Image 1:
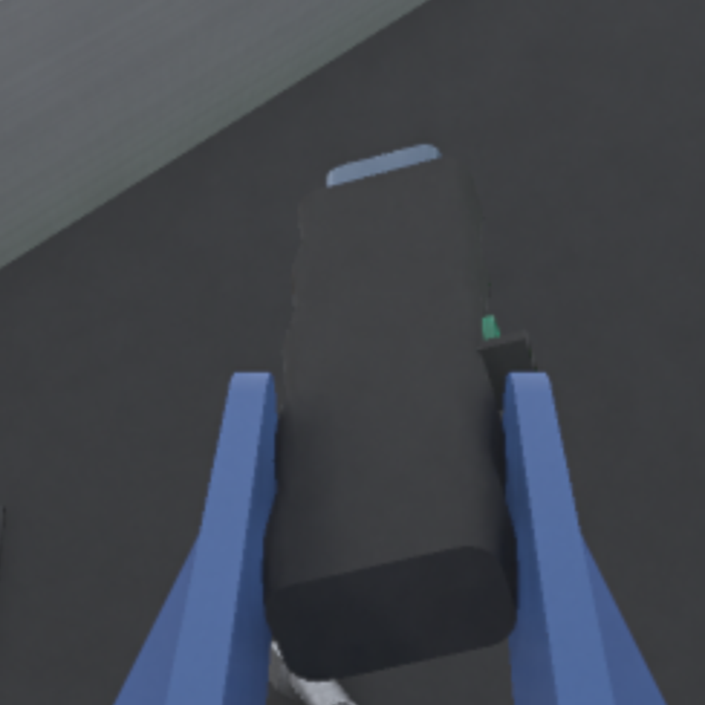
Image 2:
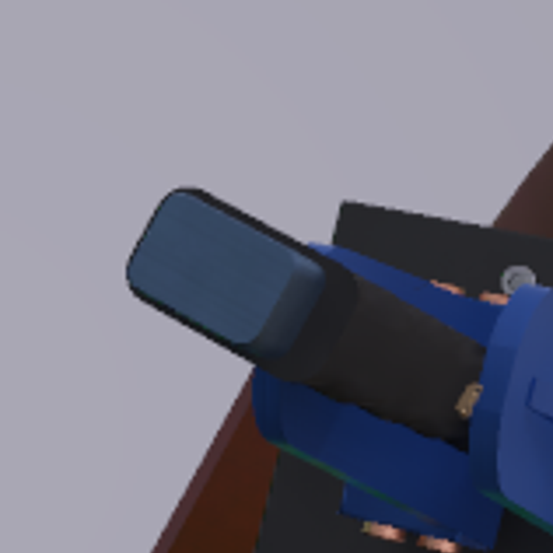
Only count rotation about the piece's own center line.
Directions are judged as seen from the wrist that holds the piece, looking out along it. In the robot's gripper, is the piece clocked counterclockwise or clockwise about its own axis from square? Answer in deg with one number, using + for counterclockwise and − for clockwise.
16

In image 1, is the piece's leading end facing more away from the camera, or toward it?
Away
